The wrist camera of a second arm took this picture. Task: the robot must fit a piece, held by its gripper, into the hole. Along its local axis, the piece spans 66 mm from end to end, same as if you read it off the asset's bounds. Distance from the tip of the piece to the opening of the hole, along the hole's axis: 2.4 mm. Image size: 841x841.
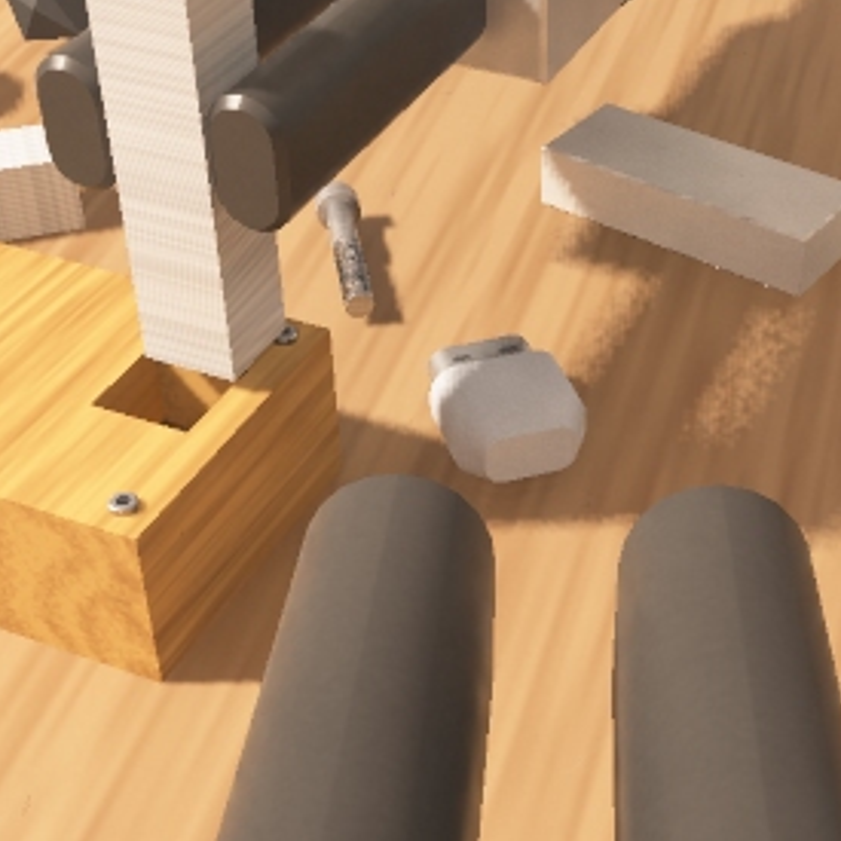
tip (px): (216, 341)
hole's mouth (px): (169, 387)
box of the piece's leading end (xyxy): [145, 304, 286, 381]
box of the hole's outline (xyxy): [89, 344, 247, 433]
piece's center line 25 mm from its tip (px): (198, 209)
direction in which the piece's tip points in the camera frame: [0.00, 0.77, 0.64]
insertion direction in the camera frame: [0.00, 0.77, 0.64]
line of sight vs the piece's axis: 56 degrees
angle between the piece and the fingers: 90 degrees
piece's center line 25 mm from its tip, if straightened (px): (198, 209)
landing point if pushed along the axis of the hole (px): (218, 353)

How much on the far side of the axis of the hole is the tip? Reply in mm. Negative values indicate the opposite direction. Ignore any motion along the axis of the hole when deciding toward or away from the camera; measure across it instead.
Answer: 7.7

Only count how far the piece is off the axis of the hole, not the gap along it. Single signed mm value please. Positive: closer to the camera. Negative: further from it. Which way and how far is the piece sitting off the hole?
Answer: -7.7

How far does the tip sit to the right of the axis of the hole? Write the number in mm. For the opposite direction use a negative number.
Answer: 8.5

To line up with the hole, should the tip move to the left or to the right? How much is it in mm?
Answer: 8.5 mm left

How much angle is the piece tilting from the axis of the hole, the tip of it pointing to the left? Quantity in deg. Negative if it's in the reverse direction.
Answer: 0

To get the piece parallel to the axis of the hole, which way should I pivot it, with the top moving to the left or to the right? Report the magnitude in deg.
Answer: 0 degrees

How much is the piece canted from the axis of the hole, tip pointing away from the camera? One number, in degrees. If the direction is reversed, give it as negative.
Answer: 0
